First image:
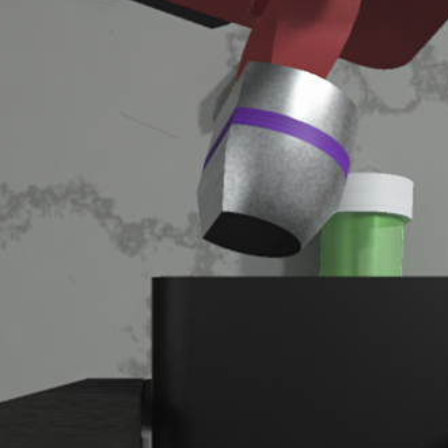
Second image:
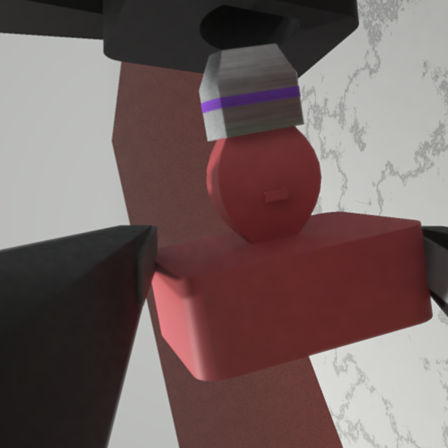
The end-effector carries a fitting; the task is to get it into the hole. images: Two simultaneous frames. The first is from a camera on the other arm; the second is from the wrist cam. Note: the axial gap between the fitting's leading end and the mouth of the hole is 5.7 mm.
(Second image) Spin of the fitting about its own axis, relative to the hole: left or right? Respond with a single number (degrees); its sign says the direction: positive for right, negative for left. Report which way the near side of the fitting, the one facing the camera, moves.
-8
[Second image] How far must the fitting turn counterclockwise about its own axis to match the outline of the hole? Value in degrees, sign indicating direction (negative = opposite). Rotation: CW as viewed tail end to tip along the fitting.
-8
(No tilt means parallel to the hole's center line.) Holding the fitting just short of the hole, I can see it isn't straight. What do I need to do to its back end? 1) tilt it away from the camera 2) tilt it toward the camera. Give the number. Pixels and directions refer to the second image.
2
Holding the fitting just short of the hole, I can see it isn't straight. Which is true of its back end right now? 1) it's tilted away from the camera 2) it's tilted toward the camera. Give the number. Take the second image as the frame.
1
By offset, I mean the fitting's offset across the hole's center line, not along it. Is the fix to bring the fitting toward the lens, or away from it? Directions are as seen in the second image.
Away from the lens, 0.8 mm.
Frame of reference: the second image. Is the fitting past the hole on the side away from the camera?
No
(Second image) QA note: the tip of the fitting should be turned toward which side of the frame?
Right
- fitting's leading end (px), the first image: (243, 235)
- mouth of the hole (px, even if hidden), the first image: (241, 282)
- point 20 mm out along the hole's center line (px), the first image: (242, 120)
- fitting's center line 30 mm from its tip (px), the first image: (299, 18)
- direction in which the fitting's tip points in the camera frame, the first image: [-0.25, 0.95, -0.17]
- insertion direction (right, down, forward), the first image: [0.00, 1.00, 0.08]
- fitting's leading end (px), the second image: (242, 50)
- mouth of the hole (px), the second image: (249, 27)
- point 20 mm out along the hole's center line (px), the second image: (254, 114)
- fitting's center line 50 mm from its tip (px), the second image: (279, 276)
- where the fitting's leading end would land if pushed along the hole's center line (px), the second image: (241, 26)
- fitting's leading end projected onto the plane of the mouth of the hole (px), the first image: (243, 281)
